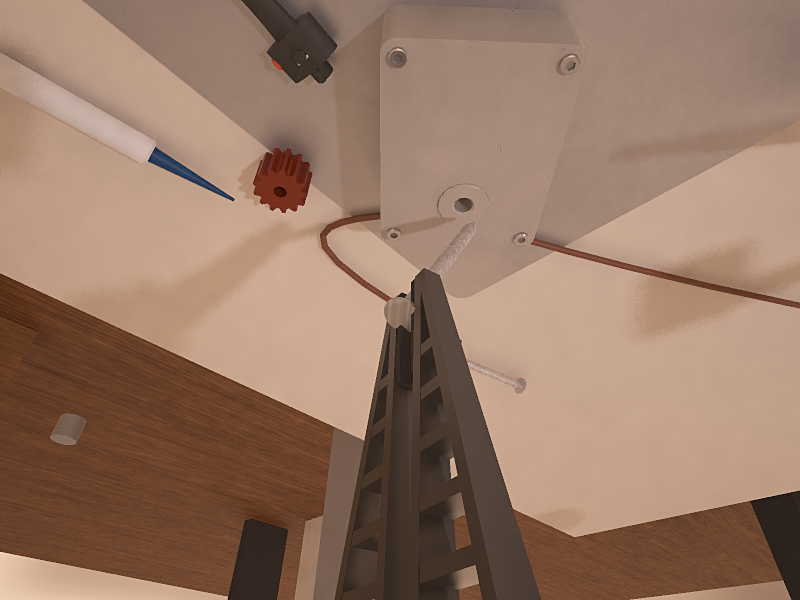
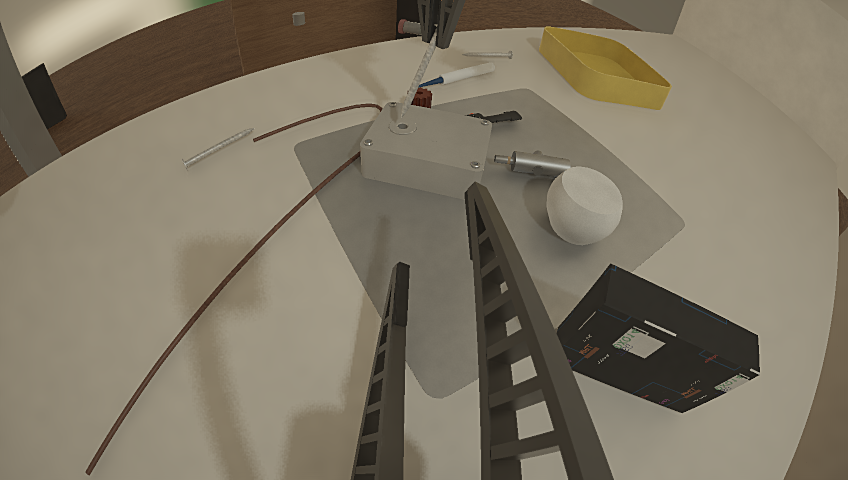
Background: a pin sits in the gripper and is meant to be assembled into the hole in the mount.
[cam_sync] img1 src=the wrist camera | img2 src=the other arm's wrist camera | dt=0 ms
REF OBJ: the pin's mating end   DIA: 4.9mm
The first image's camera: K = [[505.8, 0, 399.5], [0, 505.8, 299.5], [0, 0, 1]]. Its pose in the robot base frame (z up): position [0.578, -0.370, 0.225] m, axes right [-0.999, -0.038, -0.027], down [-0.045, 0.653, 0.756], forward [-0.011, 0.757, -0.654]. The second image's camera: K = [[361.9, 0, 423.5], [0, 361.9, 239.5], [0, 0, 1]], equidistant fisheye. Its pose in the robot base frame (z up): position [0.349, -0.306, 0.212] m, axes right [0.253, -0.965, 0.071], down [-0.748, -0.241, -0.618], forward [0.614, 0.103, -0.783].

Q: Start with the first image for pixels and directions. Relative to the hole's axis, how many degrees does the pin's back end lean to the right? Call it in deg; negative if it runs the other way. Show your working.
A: Leading end at [475, 222]
50 mm back along its center line: [424, 286]
If it were straight, that would be at [486, 329]
The difference has a component of 56.9 px to the left
At about 3.33 px/mm, that's 56.9 / 3.33 = 17.1 mm
Its back end leans asin(17.1 / 50) = 20° that way, so its leading end points to the right
Answer: -20

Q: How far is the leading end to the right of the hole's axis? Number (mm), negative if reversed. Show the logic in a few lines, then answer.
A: Leading end at [475, 222], hole at [463, 206]
Gap along the axis ≈ 9.1 mm
Pushed straight in, it lands at [473, 207]
Its miss has a component of 10.2 px to the right
Scale that way ≈ 2.64 px/mm
Offset = 10.2 / 2.64 = 3.9 mm
Answer: +3.9

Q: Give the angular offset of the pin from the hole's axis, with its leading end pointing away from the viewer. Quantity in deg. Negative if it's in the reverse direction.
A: +20
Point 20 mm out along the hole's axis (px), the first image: [466, 241]
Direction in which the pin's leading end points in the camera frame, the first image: [0.42, -0.50, 0.76]
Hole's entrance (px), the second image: [402, 125]
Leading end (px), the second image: [401, 117]
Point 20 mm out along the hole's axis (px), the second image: [403, 101]
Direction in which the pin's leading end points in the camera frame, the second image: [-0.39, 0.79, 0.47]
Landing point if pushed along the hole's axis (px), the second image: [400, 128]
